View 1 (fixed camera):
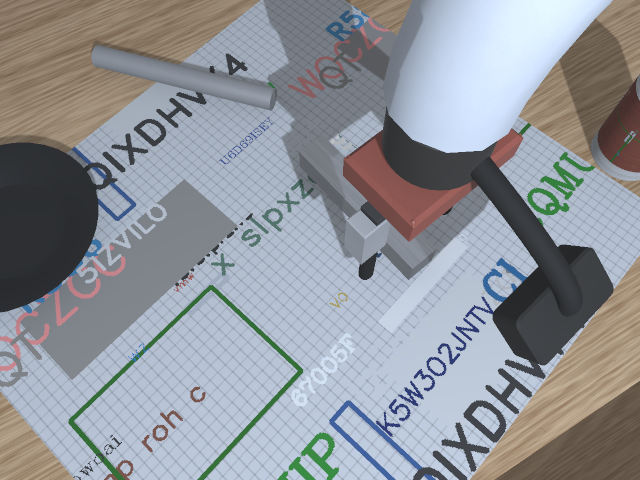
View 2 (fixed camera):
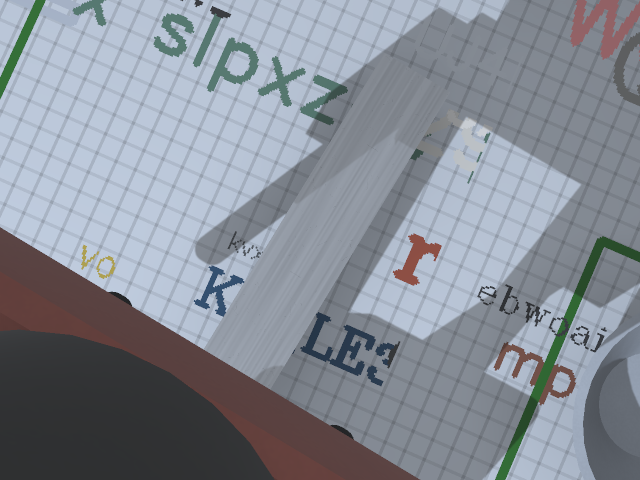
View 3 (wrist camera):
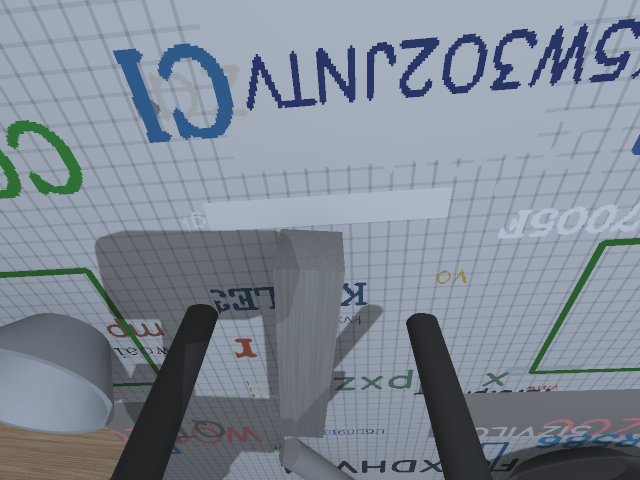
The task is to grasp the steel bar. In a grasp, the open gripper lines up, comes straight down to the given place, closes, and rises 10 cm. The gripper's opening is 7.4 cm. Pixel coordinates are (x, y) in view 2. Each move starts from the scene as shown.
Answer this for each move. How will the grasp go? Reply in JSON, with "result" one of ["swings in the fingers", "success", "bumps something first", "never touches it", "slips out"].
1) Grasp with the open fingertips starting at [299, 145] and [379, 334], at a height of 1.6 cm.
{"result": "slips out"}
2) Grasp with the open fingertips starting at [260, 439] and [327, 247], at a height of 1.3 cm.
{"result": "bumps something first"}
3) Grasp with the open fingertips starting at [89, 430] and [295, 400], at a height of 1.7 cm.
{"result": "slips out"}
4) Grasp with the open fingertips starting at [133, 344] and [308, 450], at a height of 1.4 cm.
{"result": "swings in the fingers"}
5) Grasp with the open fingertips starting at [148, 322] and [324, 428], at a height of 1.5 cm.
{"result": "swings in the fingers"}
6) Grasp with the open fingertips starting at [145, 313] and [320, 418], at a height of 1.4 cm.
{"result": "swings in the fingers"}
